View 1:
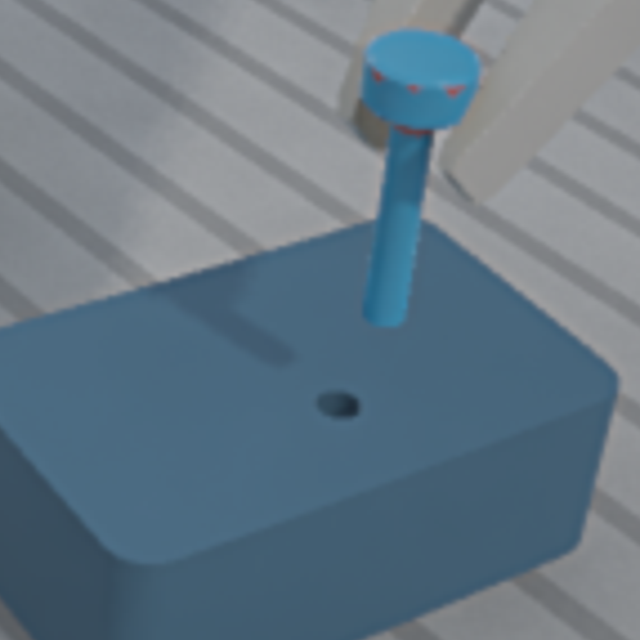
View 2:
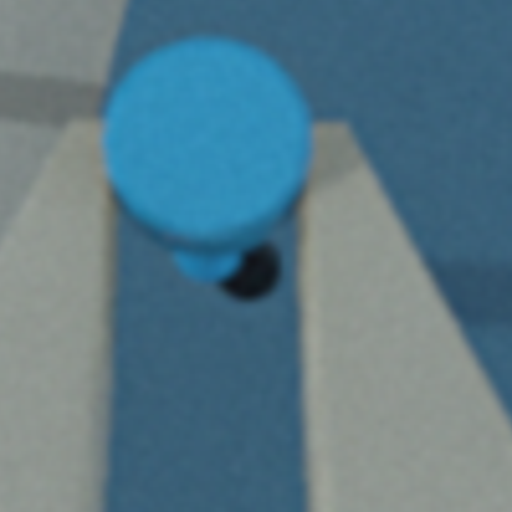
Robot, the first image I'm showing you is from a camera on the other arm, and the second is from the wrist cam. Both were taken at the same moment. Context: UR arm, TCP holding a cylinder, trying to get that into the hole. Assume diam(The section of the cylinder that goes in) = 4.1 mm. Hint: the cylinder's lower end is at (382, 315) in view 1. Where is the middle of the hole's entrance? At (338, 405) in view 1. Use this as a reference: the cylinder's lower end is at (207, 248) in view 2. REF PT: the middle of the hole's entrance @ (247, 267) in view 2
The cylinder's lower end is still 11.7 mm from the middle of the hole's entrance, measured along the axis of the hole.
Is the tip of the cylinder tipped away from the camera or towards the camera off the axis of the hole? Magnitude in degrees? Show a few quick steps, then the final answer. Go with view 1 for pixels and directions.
If it were straight, the cylinder would be seen about 56° from end-on
It's seen about 56° from end-on
Its top leans 56 - 56 = 0°
Answer: 0°
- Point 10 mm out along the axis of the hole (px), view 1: (352, 321)
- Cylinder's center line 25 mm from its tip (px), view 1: (420, 83)
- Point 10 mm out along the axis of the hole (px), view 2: (250, 235)
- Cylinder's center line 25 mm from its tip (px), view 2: (208, 150)
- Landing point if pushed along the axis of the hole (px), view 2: (207, 283)
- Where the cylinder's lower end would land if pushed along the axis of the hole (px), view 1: (366, 413)
